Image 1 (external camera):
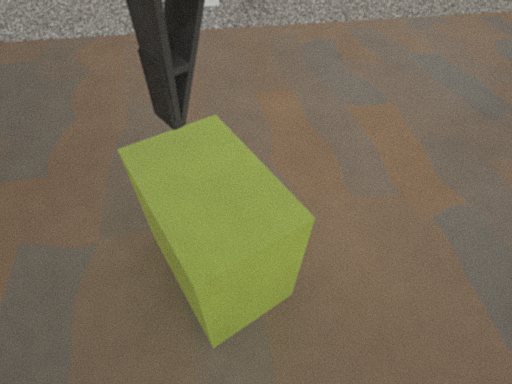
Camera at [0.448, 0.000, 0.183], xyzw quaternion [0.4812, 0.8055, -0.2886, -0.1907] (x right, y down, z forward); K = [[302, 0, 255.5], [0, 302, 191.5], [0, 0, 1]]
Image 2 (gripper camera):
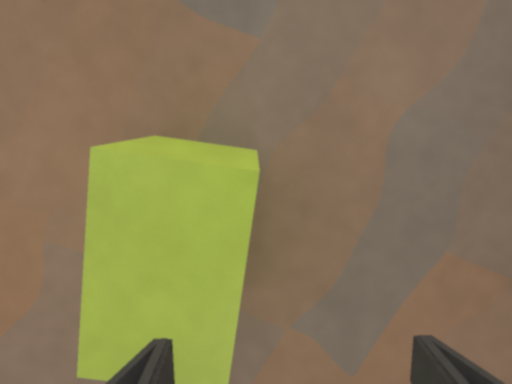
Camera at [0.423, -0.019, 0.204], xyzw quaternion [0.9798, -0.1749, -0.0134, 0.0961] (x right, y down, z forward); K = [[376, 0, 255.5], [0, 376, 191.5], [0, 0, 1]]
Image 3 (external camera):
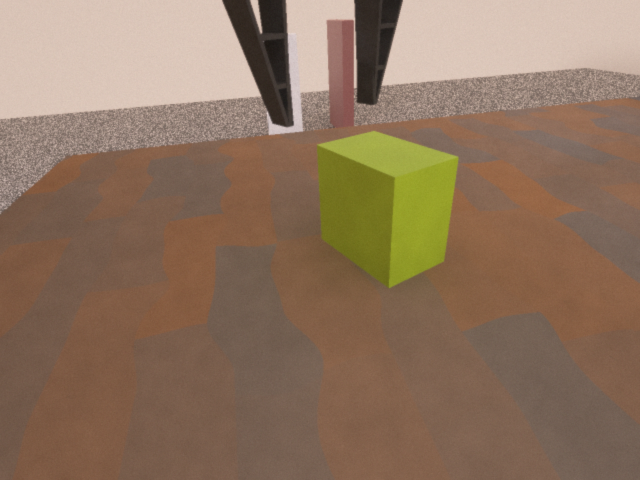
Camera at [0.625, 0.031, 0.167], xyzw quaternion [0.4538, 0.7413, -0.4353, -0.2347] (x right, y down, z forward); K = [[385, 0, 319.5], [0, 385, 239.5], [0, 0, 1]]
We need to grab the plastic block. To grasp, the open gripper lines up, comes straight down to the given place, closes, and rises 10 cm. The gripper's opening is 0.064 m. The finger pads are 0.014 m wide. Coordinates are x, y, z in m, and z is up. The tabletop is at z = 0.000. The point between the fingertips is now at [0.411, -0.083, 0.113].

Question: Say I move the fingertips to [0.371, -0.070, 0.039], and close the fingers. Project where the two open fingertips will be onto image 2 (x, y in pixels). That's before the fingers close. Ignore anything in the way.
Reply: [116, 262] and [254, 261]

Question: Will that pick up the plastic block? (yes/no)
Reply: yes
